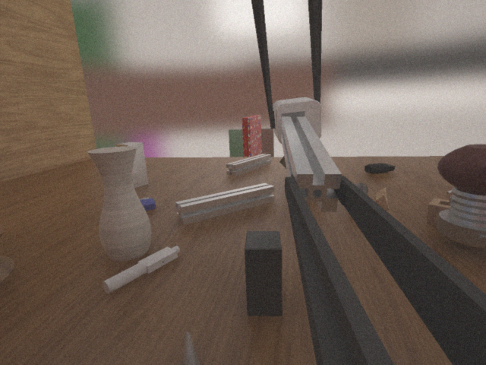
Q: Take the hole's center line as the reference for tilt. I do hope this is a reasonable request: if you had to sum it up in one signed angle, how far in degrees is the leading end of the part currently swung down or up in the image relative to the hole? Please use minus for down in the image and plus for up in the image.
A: +4°
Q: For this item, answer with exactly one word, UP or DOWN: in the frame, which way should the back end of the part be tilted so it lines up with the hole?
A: UP
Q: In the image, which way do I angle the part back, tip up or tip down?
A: Tip down
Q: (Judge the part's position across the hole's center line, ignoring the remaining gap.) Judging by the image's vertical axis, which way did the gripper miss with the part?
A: Down
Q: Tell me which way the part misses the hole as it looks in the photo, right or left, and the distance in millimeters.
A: Left, 2.0 millimeters
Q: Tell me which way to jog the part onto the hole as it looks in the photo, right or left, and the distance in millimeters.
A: Right, 2.0 millimeters
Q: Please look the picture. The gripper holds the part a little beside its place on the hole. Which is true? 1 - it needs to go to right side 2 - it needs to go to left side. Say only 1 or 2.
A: 1
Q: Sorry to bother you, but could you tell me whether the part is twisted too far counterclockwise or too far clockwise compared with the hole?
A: Clockwise
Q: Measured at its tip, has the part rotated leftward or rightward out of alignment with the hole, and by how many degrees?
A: Rightward, 4°
